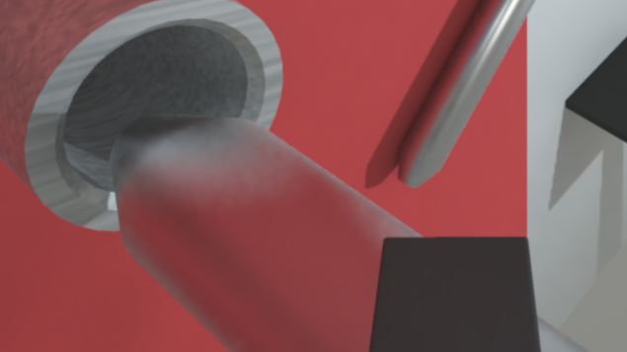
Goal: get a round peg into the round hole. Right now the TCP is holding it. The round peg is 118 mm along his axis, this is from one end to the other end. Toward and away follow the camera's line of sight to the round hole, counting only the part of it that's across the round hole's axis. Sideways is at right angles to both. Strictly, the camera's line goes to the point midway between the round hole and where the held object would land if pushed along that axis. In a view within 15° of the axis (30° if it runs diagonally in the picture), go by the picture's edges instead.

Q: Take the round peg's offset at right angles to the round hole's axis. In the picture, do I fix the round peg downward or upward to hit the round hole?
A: Fix it upward in the picture.

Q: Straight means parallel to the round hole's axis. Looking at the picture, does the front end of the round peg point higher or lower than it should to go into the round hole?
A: lower

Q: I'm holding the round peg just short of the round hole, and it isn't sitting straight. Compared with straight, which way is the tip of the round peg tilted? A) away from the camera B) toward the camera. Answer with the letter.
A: A

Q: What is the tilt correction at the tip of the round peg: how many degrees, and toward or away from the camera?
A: 5° toward the camera
